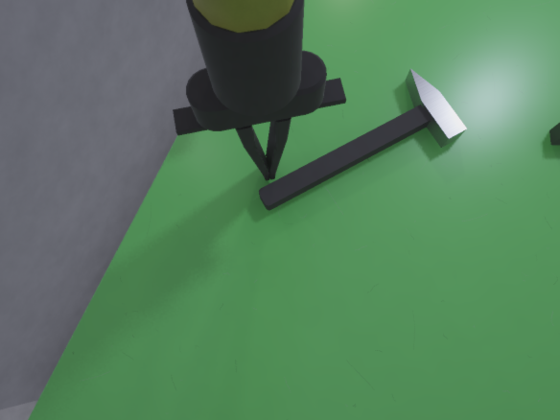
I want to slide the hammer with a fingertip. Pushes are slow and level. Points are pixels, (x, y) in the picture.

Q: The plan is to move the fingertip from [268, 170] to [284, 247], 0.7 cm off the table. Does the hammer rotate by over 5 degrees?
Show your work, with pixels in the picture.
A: In the picture, it goes mostly down.
The center of mass is at [423, 117].
The push's line passes left of the center of mass.
Pushing down, left of the center of mass, turns it counterclockwise.
Answer: Yes
